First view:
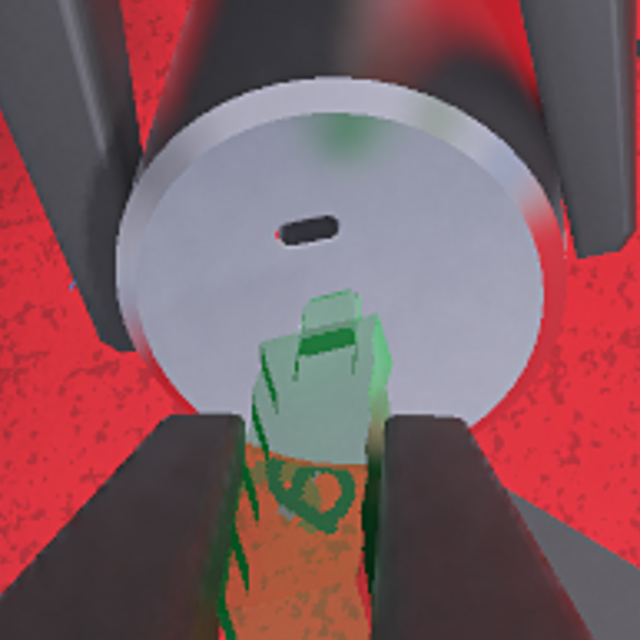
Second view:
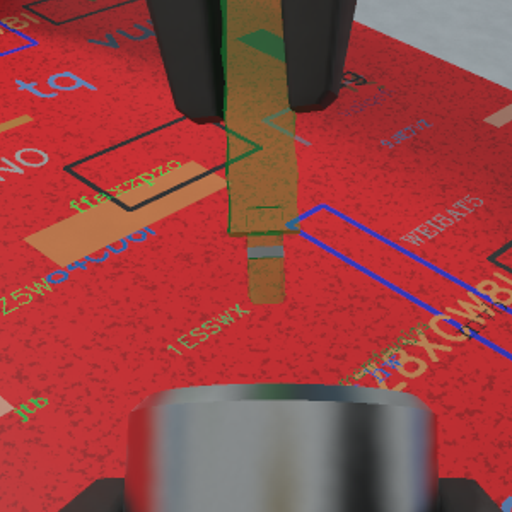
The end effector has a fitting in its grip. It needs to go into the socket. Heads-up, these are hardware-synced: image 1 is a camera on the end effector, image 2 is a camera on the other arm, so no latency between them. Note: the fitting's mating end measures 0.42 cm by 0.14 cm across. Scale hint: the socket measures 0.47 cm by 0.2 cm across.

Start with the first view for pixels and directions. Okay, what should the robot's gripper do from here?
Swing the fitting's tail end 8° away from the camera, pivoting on its tip. Shift the fitting 2.4 mm left and 0.9 mm away from the camera. Then push it straight in.
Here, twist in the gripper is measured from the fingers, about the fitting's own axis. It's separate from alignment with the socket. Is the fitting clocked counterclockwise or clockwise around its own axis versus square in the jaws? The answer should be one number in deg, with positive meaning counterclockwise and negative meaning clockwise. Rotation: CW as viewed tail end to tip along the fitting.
+15
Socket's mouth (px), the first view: (308, 232)
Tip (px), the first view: (332, 301)
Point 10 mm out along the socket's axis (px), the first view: (297, 305)
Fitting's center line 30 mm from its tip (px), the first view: (306, 528)
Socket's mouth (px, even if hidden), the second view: (288, 394)
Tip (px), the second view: (267, 303)
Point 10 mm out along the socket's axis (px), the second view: (290, 305)
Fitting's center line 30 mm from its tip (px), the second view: (257, 48)
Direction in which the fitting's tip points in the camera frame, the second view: [0.05, 0.98, -0.17]
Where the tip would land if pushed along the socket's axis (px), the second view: (265, 394)
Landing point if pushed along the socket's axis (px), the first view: (341, 226)
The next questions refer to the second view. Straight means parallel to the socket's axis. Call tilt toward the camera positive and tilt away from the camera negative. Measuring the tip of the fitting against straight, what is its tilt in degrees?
-7°
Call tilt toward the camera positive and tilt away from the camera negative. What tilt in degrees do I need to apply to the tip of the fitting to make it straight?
+7°
